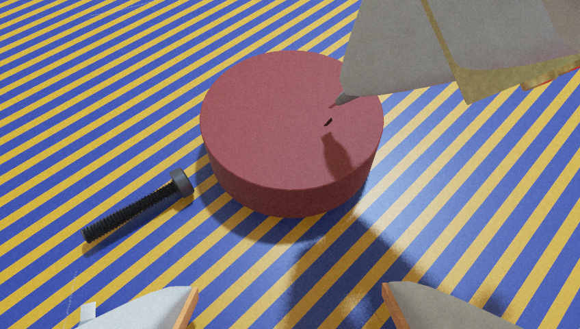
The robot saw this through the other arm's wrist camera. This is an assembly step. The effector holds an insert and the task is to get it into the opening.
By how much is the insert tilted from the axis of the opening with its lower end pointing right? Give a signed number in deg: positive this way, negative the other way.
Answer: -26.2
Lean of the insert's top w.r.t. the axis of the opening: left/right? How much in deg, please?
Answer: Right, 26.2 deg
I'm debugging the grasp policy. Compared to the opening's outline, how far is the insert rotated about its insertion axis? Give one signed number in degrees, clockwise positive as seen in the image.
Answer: 18.3°
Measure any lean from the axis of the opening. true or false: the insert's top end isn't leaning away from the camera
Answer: true
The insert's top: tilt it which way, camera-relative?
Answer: Away from the camera.
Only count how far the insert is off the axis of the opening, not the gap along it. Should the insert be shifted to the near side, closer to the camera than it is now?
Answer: No
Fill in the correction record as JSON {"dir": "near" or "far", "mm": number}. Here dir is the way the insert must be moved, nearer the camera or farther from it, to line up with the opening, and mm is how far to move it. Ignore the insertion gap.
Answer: {"dir": "far", "mm": 0.8}
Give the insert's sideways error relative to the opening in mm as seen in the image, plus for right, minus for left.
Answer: +0.8 mm
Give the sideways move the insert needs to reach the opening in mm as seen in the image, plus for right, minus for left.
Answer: -0.8 mm
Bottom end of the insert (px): [333, 106]
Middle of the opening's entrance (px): [328, 122]
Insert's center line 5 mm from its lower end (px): [340, 101]
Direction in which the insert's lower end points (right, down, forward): [-0.39, 0.19, 0.90]
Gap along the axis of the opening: 9.8 mm
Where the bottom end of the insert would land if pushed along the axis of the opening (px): [330, 124]
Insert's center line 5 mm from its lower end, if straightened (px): [334, 96]
